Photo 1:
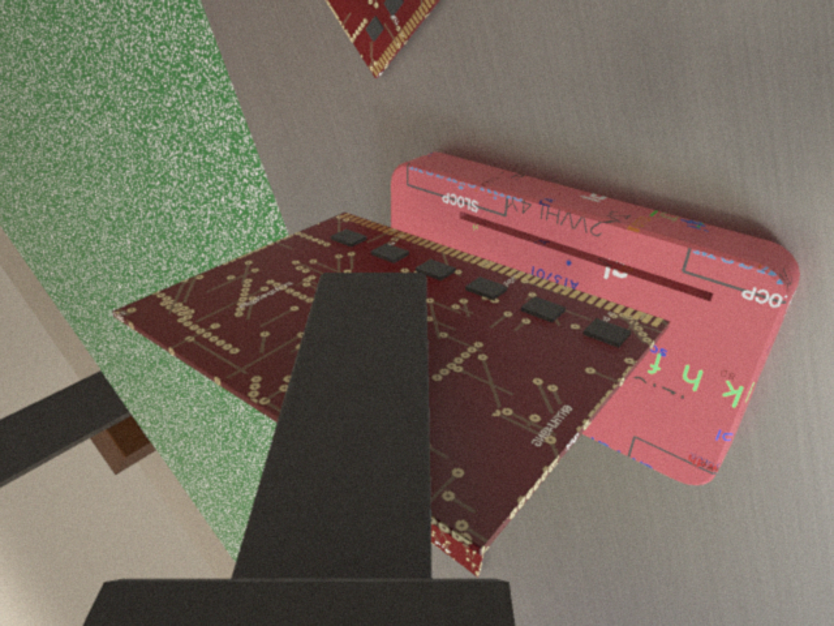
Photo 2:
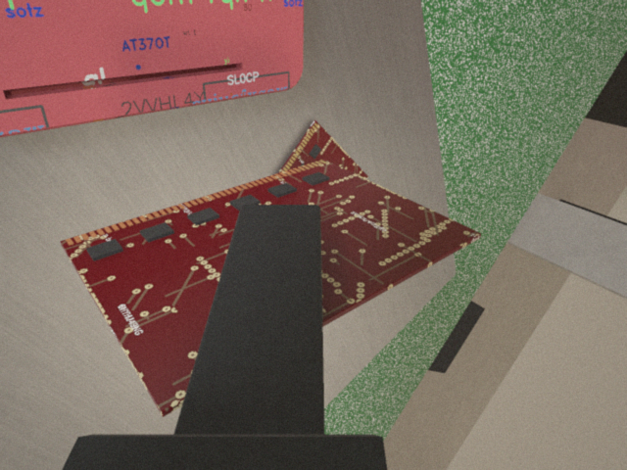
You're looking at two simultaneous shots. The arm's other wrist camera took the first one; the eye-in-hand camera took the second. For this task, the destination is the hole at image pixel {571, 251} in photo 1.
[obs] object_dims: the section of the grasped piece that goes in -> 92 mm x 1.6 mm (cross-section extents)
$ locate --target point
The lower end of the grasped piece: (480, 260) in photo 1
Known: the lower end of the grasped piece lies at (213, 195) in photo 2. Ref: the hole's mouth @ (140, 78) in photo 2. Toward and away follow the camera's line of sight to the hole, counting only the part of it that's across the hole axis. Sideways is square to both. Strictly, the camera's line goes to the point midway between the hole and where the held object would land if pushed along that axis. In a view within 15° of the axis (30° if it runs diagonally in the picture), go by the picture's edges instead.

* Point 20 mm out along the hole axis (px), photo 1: (542, 272)
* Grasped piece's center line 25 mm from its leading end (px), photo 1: (416, 301)
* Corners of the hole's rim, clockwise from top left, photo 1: (461, 211), (710, 292), (707, 301), (461, 219)
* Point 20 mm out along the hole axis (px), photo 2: (160, 88)
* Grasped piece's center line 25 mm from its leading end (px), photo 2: (255, 226)
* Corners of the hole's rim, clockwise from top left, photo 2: (5, 89), (240, 62), (240, 70), (8, 99)
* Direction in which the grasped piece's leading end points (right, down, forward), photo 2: [-0.62, -0.42, 0.66]
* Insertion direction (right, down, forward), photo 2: [-0.62, -0.42, 0.66]
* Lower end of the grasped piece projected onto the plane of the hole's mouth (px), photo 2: (139, 140)
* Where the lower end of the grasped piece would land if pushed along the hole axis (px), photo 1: (596, 186)
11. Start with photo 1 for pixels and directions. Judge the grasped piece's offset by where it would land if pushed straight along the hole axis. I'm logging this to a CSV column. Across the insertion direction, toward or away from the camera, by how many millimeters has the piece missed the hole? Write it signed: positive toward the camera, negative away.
21.3
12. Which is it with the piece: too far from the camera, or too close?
Too close to the camera, 21.3 mm.
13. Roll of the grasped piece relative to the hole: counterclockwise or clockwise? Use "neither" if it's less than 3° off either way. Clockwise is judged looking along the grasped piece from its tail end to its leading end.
neither
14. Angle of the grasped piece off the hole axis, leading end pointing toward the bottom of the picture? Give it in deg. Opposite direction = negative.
0
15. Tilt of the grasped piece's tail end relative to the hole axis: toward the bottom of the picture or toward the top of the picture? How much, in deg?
0°
